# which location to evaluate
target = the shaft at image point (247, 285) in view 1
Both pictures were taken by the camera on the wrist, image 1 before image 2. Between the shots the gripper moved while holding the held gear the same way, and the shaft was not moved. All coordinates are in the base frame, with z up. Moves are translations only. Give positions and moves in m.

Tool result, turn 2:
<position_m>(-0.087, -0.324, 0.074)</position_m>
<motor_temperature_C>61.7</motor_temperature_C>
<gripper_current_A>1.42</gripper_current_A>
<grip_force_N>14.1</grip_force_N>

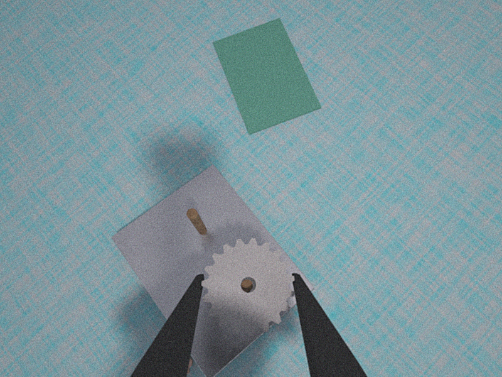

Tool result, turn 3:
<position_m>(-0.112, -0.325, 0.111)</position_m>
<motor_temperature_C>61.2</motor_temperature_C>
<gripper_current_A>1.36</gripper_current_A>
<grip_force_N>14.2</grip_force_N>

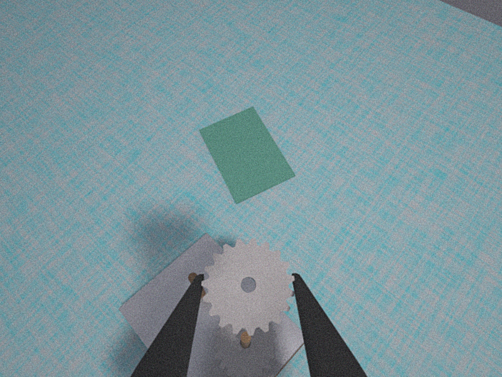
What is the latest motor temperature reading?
61.2 C
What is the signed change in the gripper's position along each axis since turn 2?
(-0.025, -0.001, 0.037)
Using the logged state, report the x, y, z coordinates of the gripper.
(-0.112, -0.325, 0.111)
